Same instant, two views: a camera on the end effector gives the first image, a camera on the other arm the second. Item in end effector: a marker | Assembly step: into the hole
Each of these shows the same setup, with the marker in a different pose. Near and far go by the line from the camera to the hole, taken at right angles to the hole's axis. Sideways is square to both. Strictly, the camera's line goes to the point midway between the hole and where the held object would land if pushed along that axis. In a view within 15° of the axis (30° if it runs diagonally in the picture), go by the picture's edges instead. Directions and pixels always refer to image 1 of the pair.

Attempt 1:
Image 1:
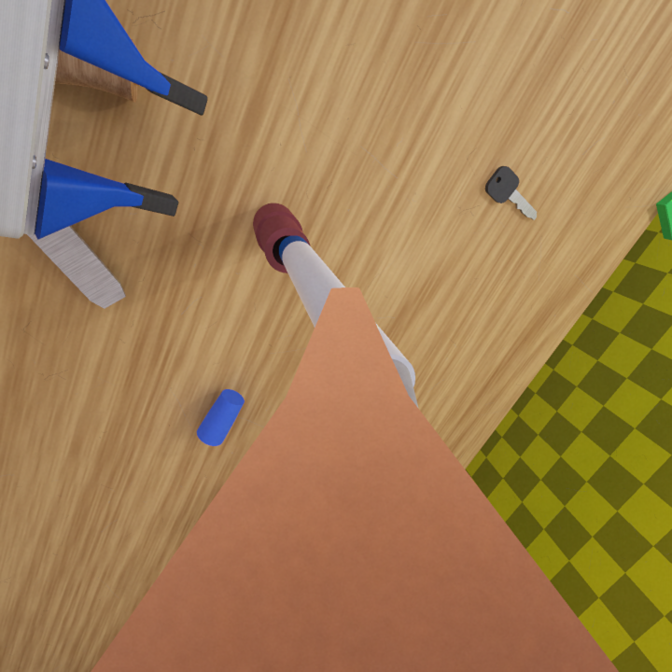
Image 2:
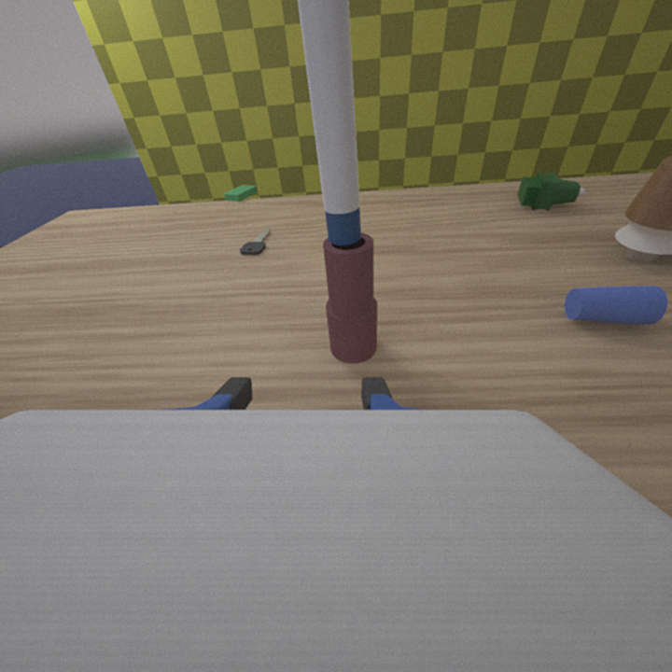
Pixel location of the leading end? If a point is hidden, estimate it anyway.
x=293, y=250
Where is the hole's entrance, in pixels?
x=288, y=251
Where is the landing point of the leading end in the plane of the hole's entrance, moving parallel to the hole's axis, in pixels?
x=293, y=250
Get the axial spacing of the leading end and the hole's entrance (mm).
0.4

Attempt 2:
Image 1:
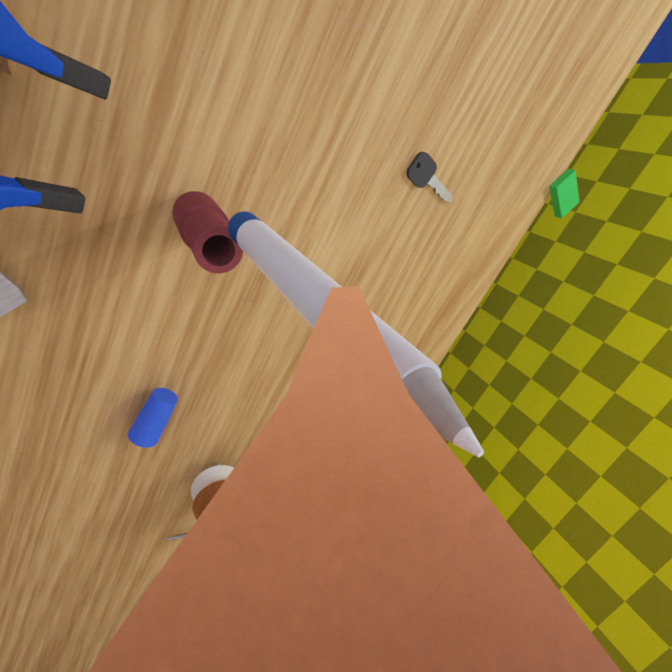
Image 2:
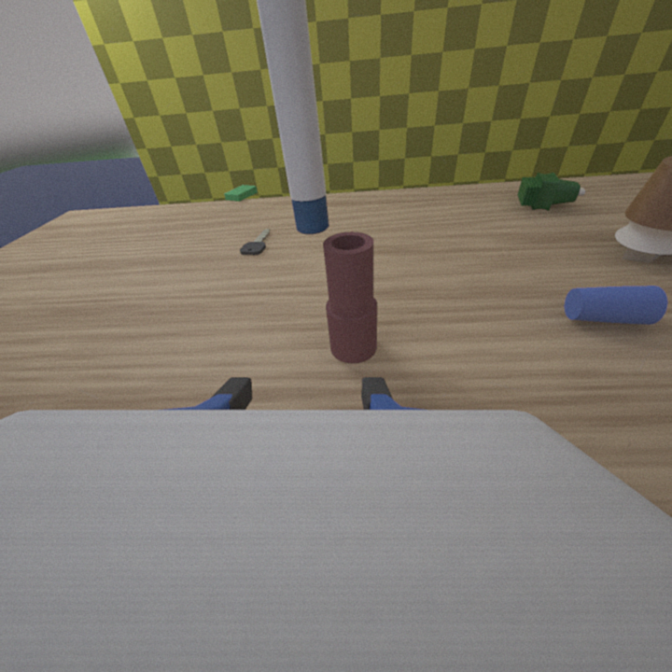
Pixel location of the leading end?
x=243, y=227
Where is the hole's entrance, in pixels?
x=219, y=251
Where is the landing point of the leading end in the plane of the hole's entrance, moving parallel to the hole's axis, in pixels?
x=241, y=224
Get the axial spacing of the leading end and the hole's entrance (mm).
4.8

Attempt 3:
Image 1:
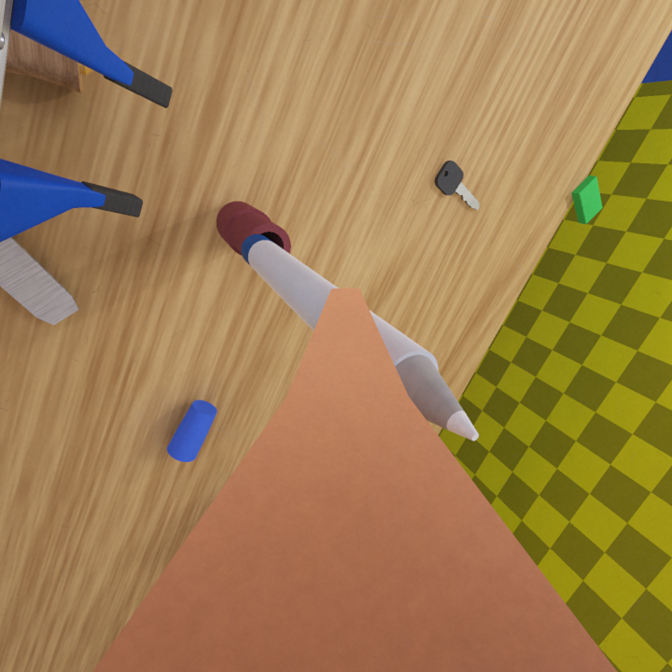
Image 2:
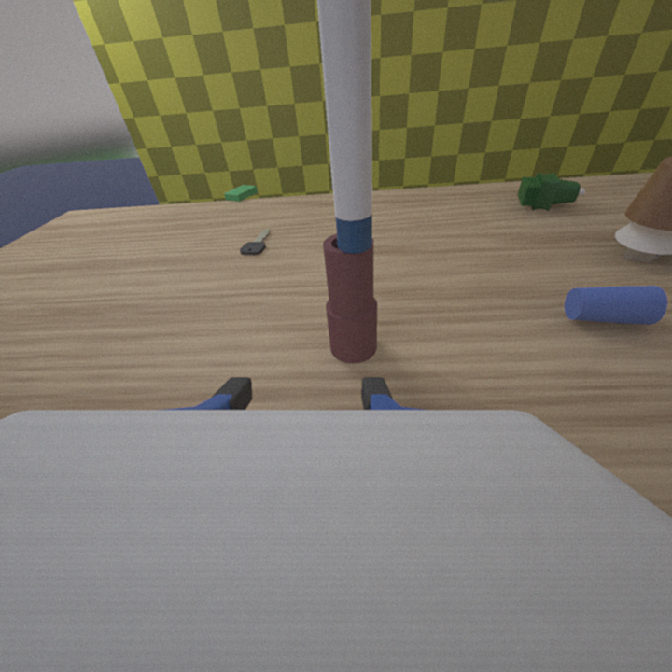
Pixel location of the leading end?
x=256, y=249
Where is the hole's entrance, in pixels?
x=268, y=247
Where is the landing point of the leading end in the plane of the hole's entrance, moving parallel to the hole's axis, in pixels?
x=256, y=249
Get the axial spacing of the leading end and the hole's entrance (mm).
0.2

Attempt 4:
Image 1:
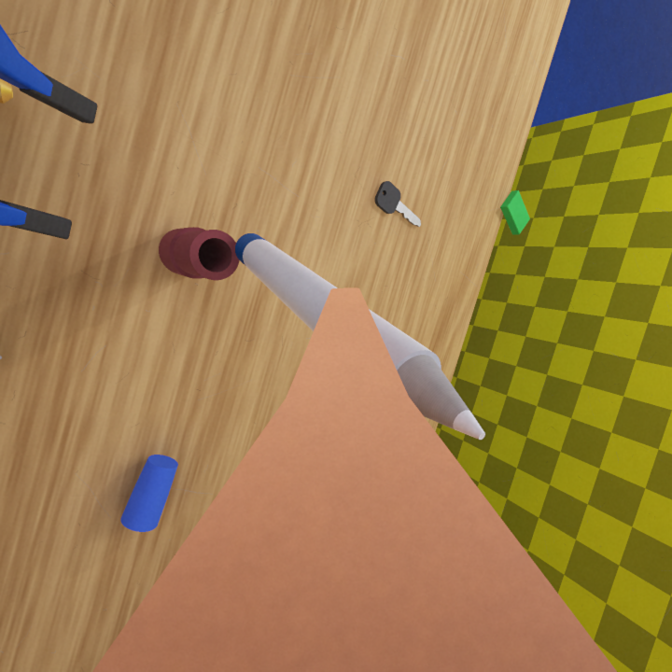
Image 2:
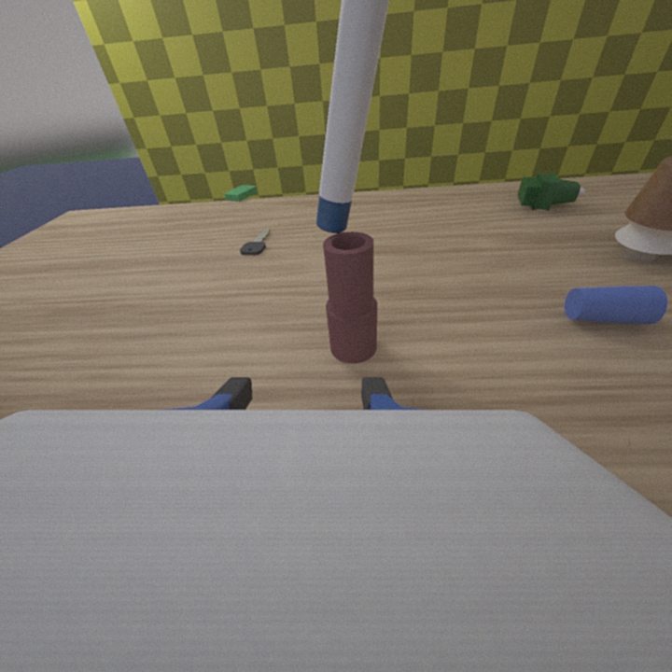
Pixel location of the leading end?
x=250, y=248
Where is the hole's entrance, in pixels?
x=215, y=255
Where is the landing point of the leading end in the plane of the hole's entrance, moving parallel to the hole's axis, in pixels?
x=248, y=248
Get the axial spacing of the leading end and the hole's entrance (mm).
1.6

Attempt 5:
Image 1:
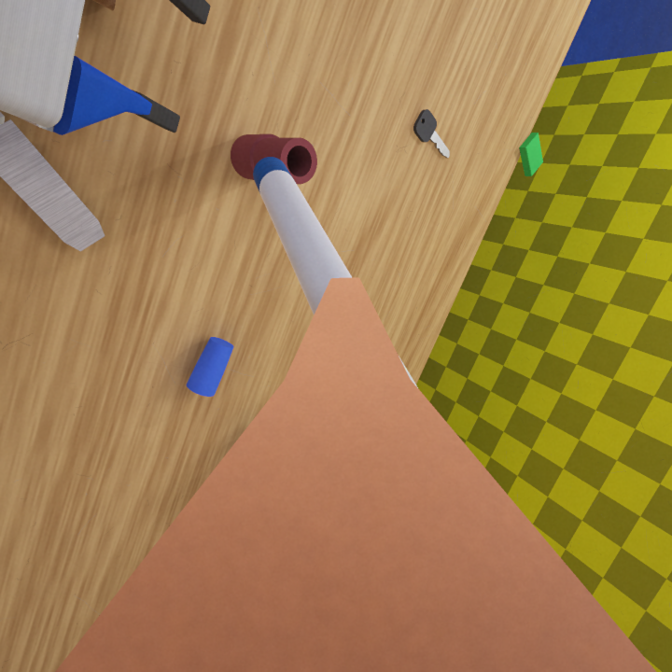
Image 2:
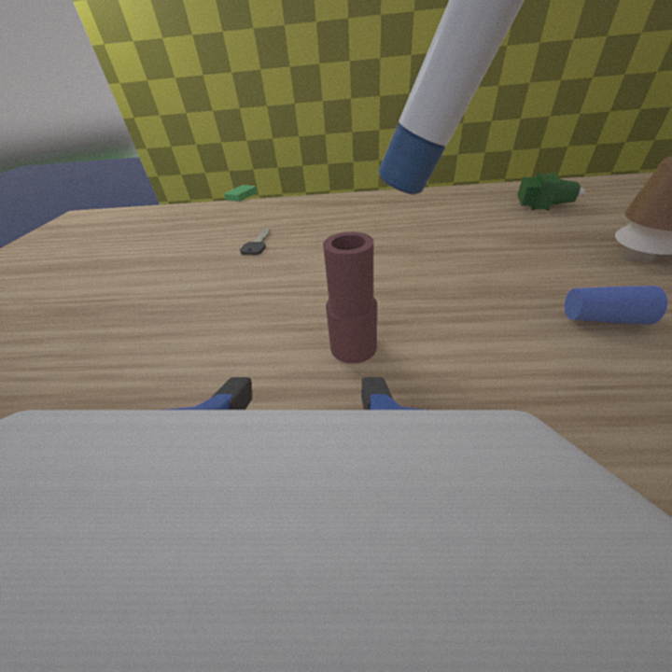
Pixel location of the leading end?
x=269, y=173
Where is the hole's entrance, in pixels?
x=299, y=161
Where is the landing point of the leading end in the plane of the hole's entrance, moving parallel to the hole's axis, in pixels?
x=241, y=169
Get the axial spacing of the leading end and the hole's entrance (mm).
31.4
